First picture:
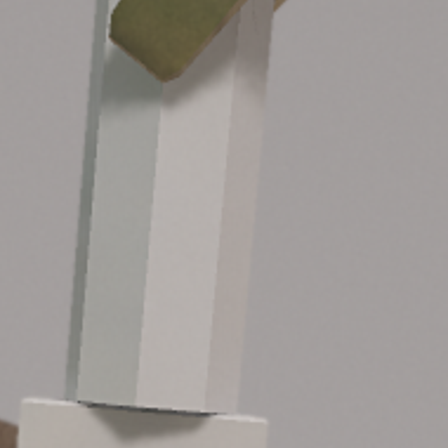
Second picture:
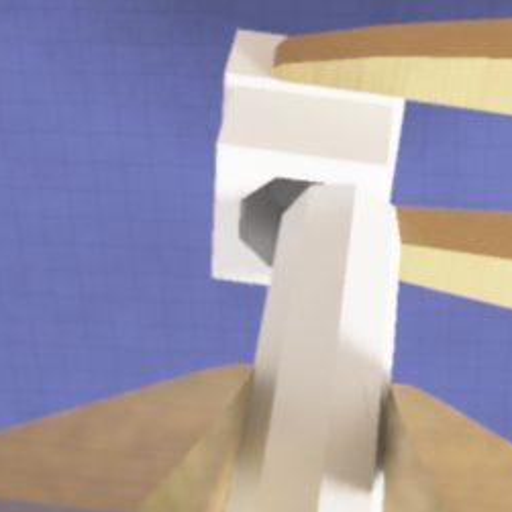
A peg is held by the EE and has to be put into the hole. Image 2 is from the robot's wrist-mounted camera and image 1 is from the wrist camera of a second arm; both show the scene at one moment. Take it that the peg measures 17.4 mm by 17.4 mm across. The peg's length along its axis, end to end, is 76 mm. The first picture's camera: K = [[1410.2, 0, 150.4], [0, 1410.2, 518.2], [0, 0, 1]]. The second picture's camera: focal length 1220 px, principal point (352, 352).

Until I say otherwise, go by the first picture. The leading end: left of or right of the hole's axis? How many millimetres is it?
right, 0.5 mm
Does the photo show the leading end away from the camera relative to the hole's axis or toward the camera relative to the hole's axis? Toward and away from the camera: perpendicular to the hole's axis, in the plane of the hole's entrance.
toward
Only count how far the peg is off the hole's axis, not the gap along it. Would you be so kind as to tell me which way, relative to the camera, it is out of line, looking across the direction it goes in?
Toward the camera
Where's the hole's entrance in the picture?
(145, 407)
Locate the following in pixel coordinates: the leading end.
(149, 406)
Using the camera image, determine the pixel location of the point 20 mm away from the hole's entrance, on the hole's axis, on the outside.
(160, 227)
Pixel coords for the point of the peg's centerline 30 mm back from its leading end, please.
(173, 123)
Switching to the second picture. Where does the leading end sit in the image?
(341, 230)
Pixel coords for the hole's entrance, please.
(295, 226)
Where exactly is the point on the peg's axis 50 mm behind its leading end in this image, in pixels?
(310, 469)
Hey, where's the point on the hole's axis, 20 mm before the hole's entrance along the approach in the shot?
(281, 309)
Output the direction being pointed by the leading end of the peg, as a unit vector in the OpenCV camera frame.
[0.07, -0.67, 0.74]
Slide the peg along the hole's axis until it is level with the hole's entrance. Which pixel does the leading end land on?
(341, 229)
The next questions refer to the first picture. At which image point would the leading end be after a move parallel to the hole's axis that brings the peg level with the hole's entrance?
(149, 408)
